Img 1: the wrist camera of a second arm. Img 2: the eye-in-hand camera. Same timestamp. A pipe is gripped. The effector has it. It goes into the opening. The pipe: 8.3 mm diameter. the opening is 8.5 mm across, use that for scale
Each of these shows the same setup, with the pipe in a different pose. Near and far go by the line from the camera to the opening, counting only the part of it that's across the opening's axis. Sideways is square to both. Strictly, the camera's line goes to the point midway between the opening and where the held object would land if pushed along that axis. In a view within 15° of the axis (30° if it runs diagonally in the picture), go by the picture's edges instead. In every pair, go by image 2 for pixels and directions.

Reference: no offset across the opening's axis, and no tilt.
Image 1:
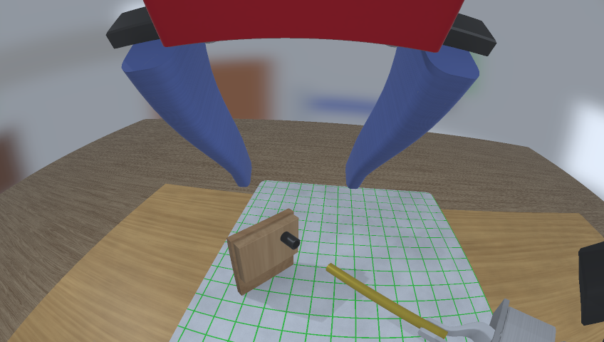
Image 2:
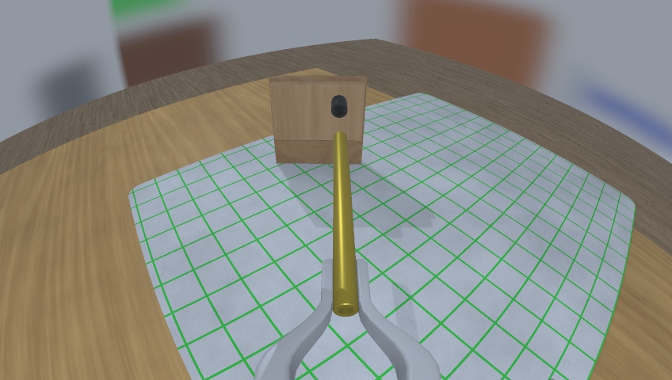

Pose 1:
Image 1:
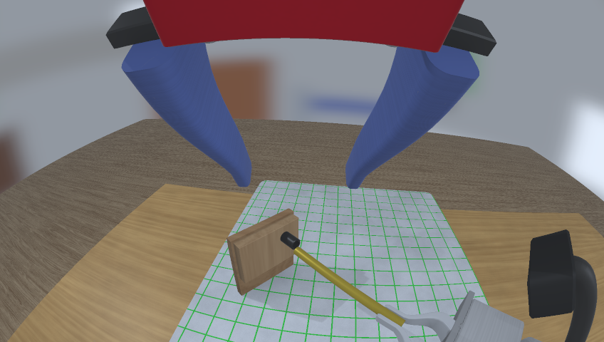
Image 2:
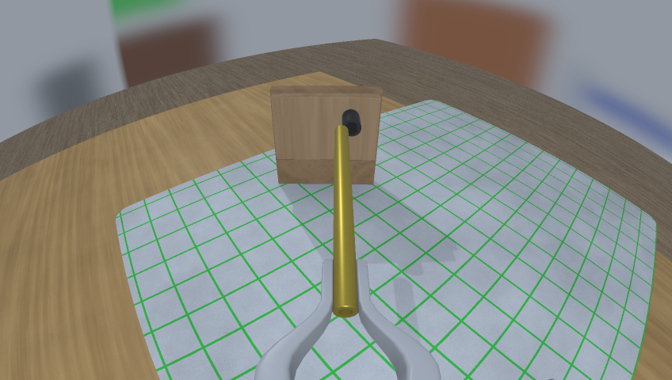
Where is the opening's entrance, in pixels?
[351, 128]

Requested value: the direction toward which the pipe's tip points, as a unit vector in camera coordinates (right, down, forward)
[0.00, -0.64, 0.77]

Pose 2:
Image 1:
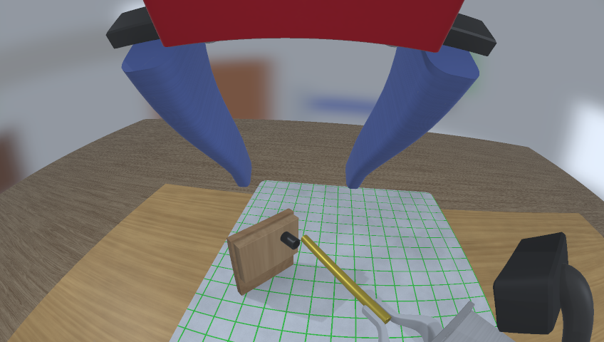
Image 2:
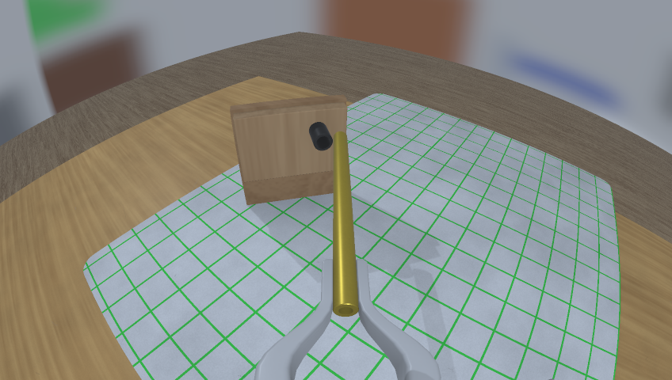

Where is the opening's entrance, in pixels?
[323, 142]

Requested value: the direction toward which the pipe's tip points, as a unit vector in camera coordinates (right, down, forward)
[0.00, -0.60, 0.80]

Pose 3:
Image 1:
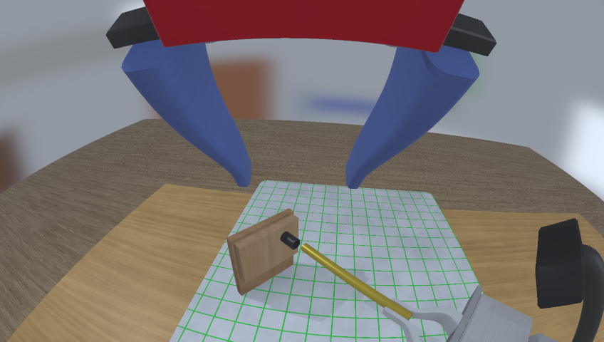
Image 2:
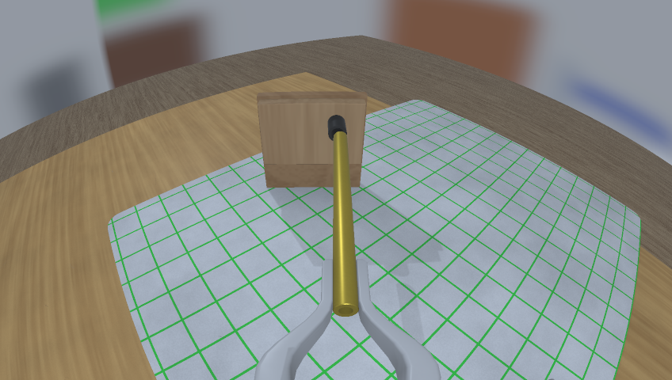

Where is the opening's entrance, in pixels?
[337, 134]

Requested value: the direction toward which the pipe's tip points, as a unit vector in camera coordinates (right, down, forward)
[0.00, -0.60, 0.80]

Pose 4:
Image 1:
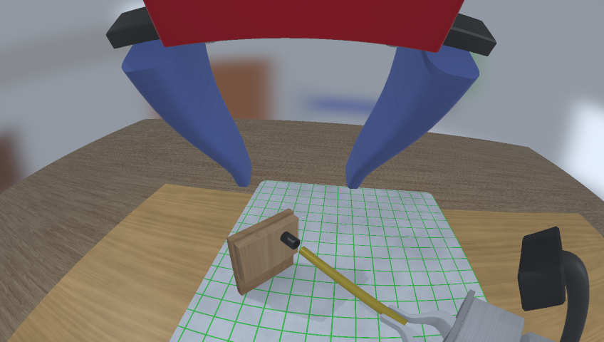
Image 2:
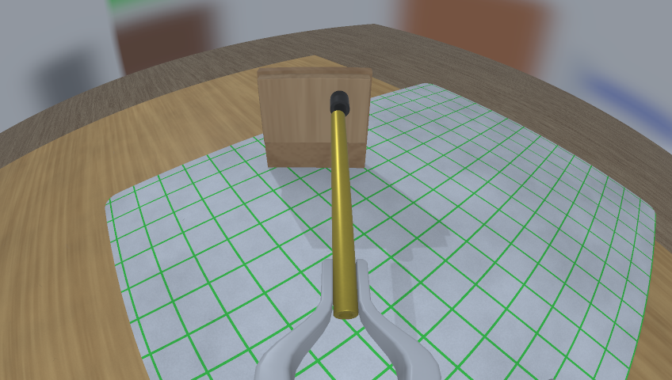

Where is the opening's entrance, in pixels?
[339, 109]

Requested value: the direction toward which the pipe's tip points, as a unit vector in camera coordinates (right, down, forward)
[-0.02, -0.72, 0.70]
